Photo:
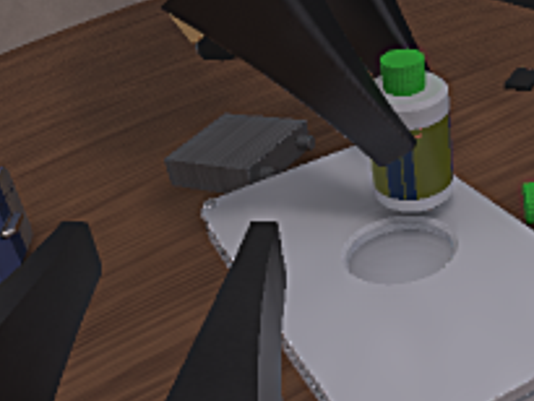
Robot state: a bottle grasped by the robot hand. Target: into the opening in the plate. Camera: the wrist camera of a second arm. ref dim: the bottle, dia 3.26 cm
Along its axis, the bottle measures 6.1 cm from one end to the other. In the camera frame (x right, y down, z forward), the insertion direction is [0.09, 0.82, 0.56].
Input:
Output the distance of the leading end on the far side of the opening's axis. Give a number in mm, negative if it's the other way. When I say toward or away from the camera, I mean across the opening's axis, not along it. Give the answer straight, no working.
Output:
29.2
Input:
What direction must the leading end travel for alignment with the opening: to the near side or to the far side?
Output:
Near side
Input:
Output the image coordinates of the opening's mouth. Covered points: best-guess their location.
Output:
(399, 247)
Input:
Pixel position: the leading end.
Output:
(414, 191)
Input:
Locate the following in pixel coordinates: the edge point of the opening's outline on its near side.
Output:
(403, 280)
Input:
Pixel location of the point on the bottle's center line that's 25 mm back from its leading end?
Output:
(409, 139)
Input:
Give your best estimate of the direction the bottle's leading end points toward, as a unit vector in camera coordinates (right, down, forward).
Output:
[0.05, 0.78, 0.62]
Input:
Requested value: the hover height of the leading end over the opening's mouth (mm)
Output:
6.7
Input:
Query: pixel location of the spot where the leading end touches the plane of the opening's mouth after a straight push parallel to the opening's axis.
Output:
(416, 205)
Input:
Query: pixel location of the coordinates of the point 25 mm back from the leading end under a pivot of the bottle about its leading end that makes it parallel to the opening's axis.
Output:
(407, 137)
